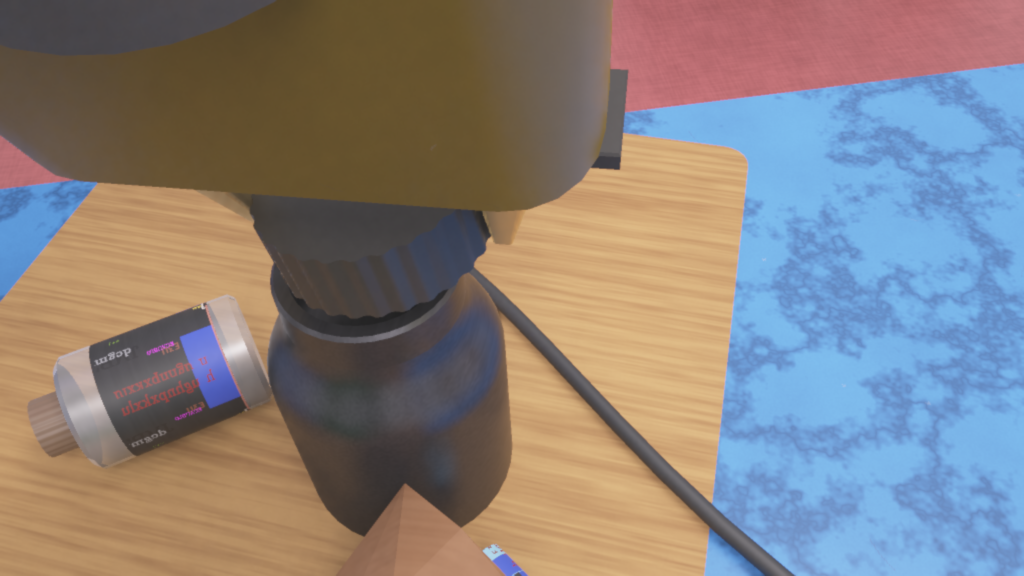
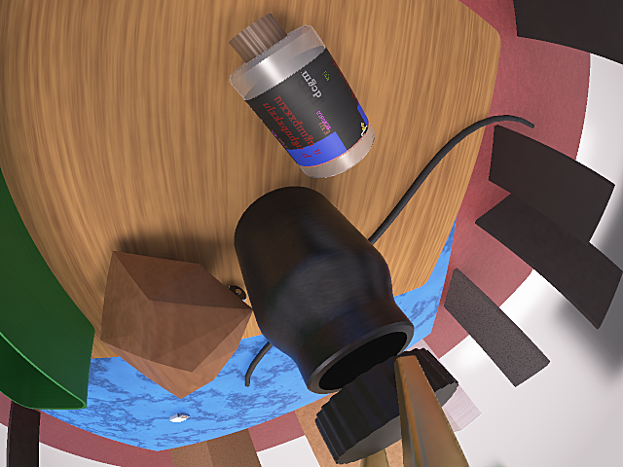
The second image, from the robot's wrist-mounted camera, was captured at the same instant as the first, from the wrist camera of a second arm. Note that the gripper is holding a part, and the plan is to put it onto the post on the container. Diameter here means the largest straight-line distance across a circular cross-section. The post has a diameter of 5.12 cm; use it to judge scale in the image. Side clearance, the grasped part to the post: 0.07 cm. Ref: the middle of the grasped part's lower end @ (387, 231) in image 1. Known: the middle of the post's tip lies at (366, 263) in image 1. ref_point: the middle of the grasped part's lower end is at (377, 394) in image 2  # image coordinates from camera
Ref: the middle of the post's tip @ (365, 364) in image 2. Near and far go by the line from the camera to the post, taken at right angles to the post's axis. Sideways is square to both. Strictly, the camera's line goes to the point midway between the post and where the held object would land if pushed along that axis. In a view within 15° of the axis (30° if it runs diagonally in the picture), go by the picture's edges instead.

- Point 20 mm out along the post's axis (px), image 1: (352, 209)
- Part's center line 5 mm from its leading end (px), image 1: (381, 217)
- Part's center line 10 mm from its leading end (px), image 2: (389, 412)
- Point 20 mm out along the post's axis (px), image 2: (389, 403)
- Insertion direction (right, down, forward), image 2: [-0.39, -0.53, 0.75]
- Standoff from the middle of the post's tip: 12.7 mm
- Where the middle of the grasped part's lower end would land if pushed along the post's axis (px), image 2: (362, 371)
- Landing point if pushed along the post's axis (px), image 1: (394, 265)

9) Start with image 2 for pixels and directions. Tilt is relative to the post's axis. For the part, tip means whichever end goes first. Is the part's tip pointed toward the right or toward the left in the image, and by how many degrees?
Toward the left, 3°

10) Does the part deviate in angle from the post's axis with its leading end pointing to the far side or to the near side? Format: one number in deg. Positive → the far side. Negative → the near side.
8

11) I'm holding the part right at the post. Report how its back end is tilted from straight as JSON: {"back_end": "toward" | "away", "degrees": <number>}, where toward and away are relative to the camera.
{"back_end": "toward", "degrees": 8}

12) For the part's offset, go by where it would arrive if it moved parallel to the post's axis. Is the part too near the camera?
No

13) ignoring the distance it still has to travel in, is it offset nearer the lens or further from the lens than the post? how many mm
further from the lens, 7.2 mm
